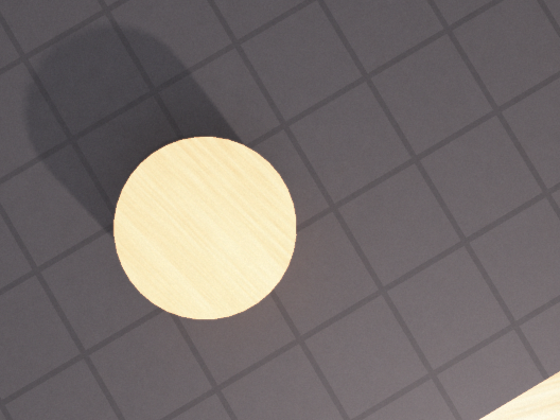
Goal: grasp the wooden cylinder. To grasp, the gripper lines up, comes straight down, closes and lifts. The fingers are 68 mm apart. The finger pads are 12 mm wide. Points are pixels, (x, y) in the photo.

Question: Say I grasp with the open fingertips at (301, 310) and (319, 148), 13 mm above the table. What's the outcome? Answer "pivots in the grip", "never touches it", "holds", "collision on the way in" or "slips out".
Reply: never touches it
